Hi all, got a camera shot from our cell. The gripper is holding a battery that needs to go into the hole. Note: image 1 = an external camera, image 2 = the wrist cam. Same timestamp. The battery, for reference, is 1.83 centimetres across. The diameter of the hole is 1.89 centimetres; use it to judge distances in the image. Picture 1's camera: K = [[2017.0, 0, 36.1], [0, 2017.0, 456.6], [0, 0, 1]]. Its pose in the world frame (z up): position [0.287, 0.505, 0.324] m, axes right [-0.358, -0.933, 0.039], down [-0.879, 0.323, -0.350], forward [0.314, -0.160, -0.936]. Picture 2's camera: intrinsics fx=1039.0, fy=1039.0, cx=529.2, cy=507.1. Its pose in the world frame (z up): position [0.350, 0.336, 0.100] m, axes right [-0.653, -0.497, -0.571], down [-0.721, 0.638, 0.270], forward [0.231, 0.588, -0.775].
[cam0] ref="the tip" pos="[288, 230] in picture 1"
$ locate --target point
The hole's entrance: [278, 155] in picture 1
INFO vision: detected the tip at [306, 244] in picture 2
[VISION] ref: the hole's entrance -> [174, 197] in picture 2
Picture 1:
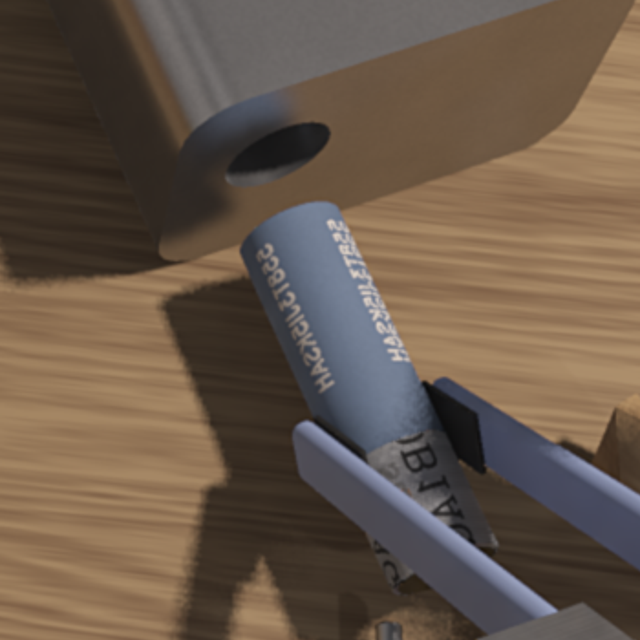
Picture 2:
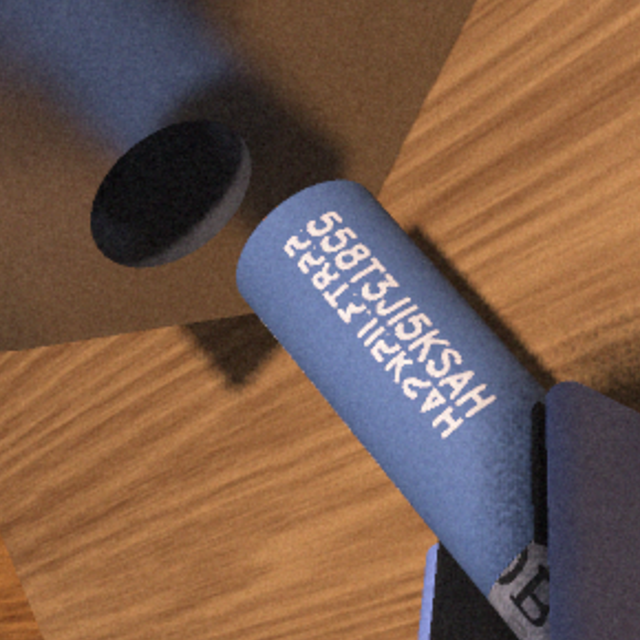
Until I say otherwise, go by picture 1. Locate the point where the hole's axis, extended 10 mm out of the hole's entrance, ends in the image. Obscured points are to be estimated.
[302, 205]

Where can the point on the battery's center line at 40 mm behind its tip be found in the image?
[383, 434]

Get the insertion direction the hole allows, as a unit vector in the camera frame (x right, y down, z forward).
[-0.36, -0.88, 0.31]

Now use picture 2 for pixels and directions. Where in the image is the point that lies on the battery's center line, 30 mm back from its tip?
[471, 439]

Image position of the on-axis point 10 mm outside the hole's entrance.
[230, 261]

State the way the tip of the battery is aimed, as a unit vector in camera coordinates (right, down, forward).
[-0.63, -0.74, 0.24]

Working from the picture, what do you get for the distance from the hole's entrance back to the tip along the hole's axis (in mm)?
9 mm

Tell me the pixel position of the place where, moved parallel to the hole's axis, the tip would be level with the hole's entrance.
[259, 193]

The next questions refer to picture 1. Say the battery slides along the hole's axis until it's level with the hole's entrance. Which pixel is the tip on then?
[268, 187]

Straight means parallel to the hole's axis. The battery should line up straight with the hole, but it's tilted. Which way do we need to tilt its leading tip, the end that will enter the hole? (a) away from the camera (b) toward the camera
b

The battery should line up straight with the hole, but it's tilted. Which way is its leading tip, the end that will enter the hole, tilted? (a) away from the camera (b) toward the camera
a

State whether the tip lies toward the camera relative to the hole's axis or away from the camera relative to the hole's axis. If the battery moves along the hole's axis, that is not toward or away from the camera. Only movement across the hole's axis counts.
away

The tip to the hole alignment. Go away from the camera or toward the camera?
toward

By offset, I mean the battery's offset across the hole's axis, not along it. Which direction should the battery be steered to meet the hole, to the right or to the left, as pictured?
It should be steered to the right.

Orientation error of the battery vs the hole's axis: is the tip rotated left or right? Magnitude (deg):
0 deg
